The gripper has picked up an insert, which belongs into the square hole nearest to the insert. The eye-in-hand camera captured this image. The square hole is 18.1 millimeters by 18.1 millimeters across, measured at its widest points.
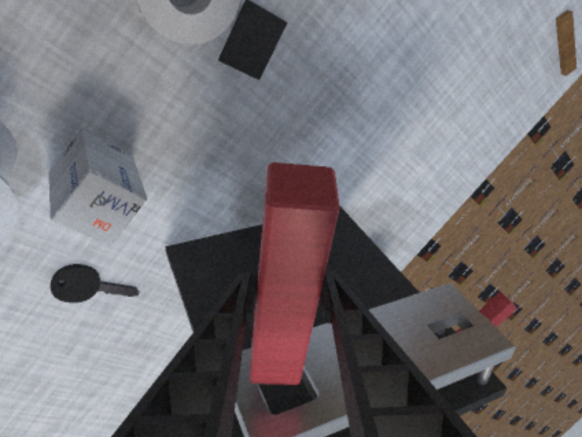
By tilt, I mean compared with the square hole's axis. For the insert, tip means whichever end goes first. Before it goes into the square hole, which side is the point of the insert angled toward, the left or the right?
It's angled toward the left.

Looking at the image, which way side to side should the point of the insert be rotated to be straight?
Right

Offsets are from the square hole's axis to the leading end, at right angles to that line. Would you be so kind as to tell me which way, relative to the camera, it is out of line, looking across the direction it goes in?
Away from the camera

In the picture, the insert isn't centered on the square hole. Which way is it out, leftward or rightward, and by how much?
Leftward, 4 mm

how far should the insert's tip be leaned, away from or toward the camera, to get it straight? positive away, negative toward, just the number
-7°

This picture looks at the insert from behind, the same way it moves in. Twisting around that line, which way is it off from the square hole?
Clockwise.
